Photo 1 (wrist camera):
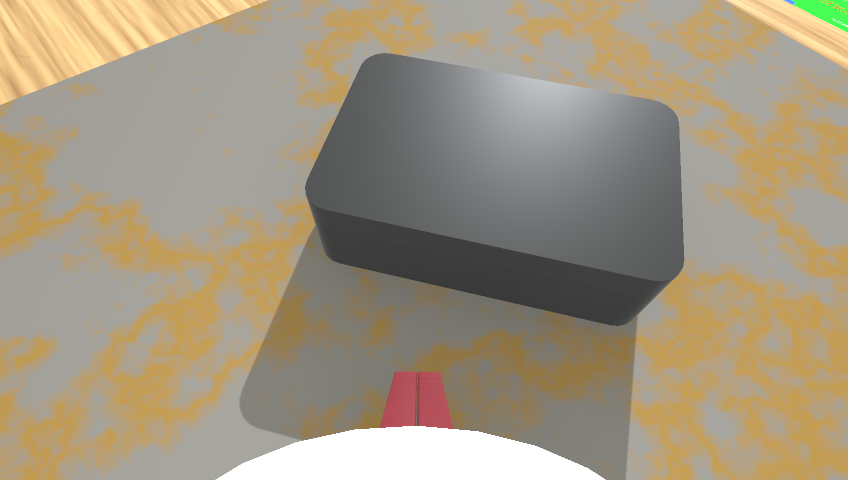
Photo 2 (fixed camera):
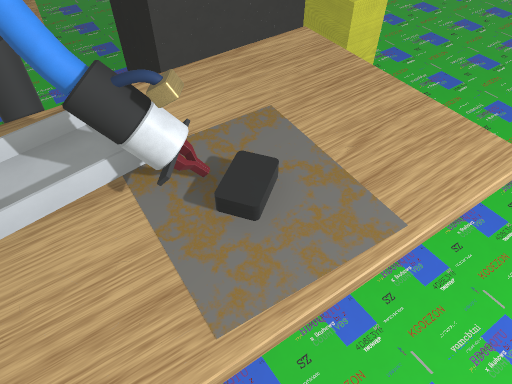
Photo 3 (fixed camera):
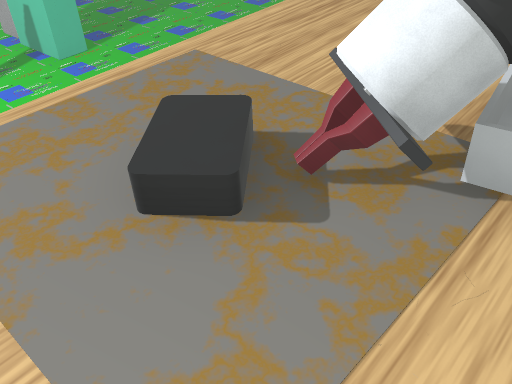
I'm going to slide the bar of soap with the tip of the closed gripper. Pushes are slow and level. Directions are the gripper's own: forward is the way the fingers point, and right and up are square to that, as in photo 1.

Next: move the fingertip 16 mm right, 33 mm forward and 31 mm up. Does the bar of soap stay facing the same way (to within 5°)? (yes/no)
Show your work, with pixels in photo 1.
The push goes from (417, 395) to (476, 229).
In photo 1, it goes mostly up.
The center of mass is at (494, 181). Projected to the push's height, it's at (492, 193).
The push's line passes through the center of mass.
Pushing up, through the center of mass, slides it with almost no turn.
Answer: yes

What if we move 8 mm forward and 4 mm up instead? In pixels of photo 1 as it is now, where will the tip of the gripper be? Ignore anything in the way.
(417, 363)

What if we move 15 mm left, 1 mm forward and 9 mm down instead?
(352, 425)
